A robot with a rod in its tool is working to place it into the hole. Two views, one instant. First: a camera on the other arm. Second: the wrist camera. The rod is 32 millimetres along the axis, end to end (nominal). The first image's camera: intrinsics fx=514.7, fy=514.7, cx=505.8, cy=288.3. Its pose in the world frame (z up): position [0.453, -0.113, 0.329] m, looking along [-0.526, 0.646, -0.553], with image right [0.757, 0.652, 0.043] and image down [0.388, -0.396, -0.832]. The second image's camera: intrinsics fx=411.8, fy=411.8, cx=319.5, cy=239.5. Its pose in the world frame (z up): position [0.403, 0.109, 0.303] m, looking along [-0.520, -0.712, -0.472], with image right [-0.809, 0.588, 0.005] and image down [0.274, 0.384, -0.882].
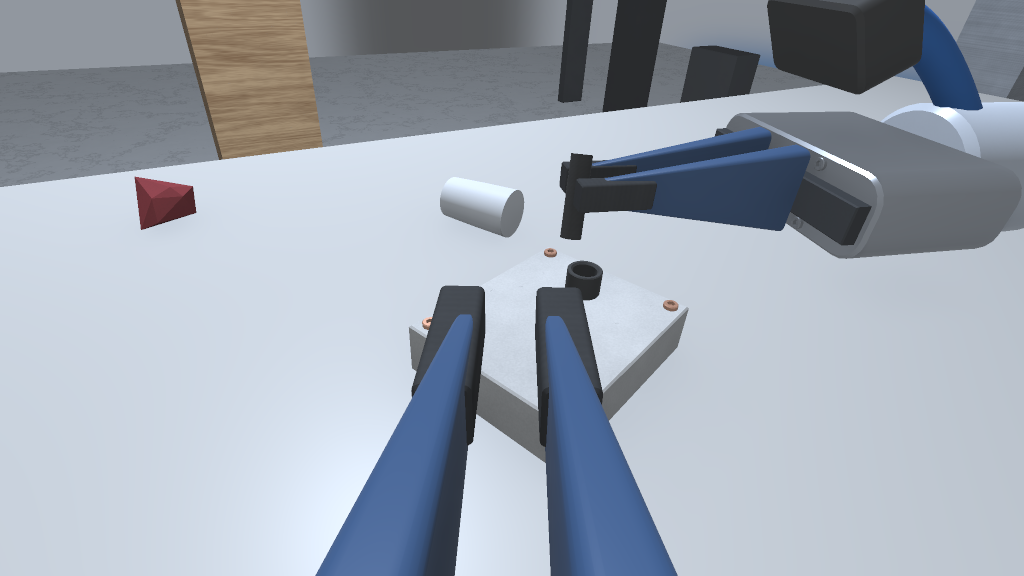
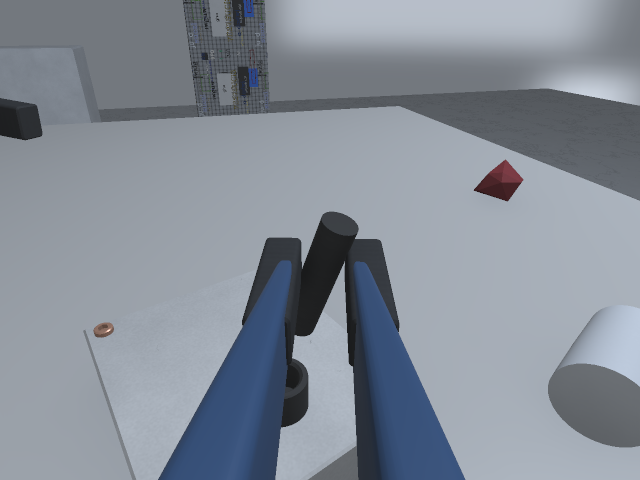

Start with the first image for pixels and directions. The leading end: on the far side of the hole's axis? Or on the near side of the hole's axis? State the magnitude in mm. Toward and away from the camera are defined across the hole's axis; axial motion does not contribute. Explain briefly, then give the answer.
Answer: The first image: leading end at [570, 238], hole at [585, 269]
The second image: leading end at [299, 323], hole at [280, 375]
Let g be the gap along the axis, d the offset away from the first image's camera, and s the offset to the right in the first image
s ≈ -7.3 mm
In the first image it looks 11.2 mm out along the axis: 0.86 g + 0.51 d + 0.01 s = 11.2
In the second image it looks 5.4 mm across the axis (right is positive): 0.86 d - 0.51 s = 5.4
Solving: g = 12.0 mm, d = 2.0 mm
Answer: 2.0 mm to the far side

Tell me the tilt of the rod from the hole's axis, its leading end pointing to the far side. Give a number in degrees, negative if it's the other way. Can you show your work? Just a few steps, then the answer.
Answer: If it were straight, the rod would be seen about 63° from end-on
It's seen about 81° from end-on
Its top leans 81 - 63 = 18° to the far side, so its leading end points to the near side
Answer: -18

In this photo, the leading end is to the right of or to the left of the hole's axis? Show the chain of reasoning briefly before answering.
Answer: Leading end at [570, 238], hole at [585, 269]
Gap along the axis ≈ 11.9 mm
Pushed straight in, it lands at [567, 264]
Its miss has a component of 18.5 px left
Scale that way ≈ 2.53 px/mm
Offset = 18.5 / 2.53 = 7.3 mm
Answer: Left
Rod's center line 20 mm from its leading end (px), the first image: [577, 185]
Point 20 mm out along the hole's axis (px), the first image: [592, 223]
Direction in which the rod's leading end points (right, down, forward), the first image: [-0.10, 0.96, 0.26]
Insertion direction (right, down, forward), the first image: [-0.04, 0.83, 0.55]
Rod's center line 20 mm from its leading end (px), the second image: [323, 264]
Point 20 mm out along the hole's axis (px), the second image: [276, 312]
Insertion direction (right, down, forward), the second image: [0.00, 0.88, 0.47]
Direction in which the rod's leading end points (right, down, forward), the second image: [-0.30, 0.77, 0.56]
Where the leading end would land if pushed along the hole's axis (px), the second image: [299, 358]

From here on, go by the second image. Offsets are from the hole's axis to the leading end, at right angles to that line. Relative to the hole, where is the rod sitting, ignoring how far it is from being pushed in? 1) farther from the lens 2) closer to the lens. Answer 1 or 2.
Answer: 1

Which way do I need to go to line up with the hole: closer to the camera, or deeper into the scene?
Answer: Closer to the camera.

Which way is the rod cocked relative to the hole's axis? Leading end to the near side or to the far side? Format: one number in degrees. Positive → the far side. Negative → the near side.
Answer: 10

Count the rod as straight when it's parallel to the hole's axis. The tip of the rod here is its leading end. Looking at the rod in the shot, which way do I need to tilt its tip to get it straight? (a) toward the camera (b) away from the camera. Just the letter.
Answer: a

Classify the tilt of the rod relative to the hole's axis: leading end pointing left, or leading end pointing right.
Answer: Left

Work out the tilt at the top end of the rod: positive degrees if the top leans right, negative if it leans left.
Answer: +16°
